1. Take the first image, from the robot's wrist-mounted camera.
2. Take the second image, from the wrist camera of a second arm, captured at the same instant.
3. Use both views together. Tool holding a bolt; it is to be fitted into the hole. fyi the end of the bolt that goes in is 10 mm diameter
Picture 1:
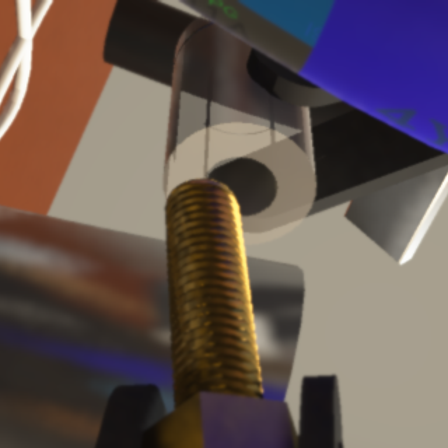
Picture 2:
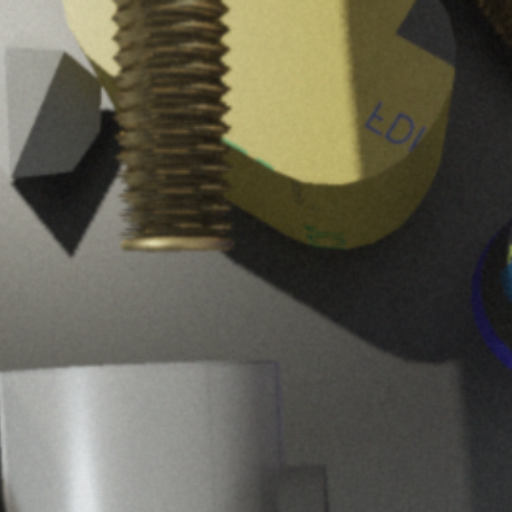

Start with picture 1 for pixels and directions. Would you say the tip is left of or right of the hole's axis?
Left
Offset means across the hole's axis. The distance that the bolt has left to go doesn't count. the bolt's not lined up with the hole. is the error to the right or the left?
to the left
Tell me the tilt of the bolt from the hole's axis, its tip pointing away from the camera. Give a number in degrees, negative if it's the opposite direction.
0.9
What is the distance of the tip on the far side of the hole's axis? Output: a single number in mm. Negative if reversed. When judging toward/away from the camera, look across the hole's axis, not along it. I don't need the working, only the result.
-4.1
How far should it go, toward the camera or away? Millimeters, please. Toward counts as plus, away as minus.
-4.1 mm
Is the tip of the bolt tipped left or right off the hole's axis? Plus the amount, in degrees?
Left, 4.7°
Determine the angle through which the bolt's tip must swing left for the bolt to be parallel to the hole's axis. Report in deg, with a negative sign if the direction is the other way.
-4.7
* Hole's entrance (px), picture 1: (240, 187)
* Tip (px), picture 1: (201, 206)
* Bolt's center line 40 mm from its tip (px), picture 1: (222, 438)
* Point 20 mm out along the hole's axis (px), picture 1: (240, 279)
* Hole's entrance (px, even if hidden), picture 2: (140, 367)
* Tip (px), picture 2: (177, 249)
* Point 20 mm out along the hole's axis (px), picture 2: (126, 115)
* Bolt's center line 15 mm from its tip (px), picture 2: (172, 67)
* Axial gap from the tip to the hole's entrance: 10.0 mm
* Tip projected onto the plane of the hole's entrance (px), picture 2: (183, 367)
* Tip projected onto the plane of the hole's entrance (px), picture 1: (203, 162)
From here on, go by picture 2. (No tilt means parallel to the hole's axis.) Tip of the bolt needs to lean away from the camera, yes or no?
No
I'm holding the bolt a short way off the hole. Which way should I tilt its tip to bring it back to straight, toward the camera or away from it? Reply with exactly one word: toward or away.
toward
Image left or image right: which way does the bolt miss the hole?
Image right
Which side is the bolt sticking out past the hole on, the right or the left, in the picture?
right
